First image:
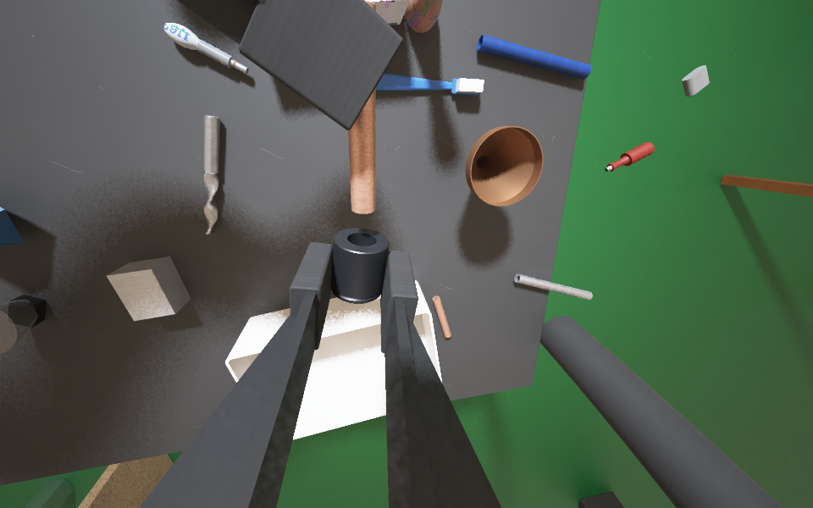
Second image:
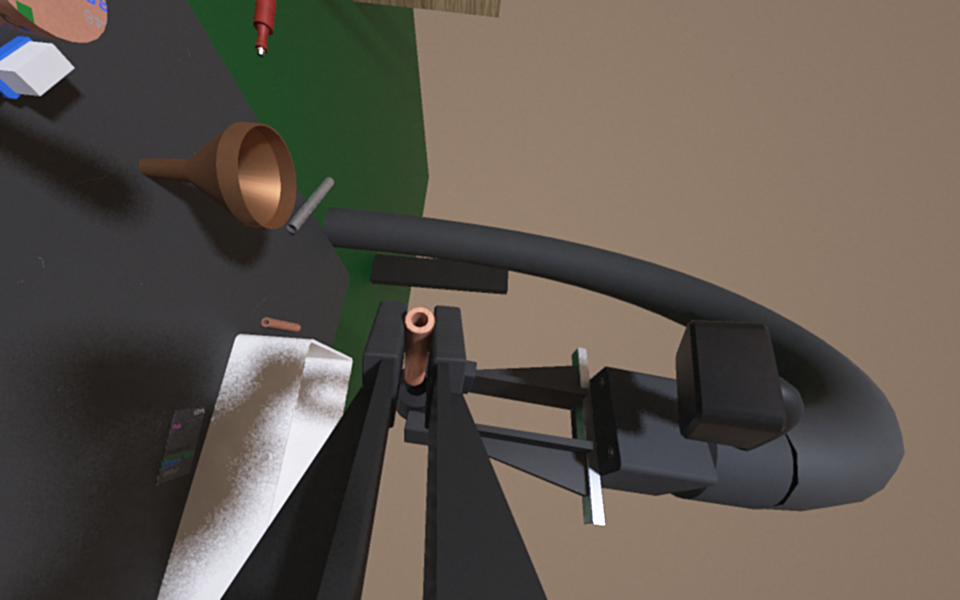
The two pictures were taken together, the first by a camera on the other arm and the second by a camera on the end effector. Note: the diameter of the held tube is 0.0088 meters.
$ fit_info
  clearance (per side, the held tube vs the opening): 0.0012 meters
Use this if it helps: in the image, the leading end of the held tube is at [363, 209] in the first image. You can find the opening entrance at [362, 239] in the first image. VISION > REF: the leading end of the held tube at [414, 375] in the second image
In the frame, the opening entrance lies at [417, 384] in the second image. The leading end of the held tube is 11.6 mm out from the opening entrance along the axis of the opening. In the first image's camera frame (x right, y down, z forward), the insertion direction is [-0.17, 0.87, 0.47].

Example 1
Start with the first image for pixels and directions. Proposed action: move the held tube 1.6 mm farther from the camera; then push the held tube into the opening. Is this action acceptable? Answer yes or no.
No. That move goes the wrong way. Swing the held tube's tail end 6° right, pivoting on its tip. Move the held tube 1.6 mm closer to the camera. Then guide it straight in.
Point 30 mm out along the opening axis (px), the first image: [370, 159]
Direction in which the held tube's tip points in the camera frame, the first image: [-0.06, 0.86, 0.50]
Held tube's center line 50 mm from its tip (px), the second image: [418, 330]
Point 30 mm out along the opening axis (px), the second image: [420, 356]
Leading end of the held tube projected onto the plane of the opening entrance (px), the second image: [413, 385]
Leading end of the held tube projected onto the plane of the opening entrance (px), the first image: [360, 237]
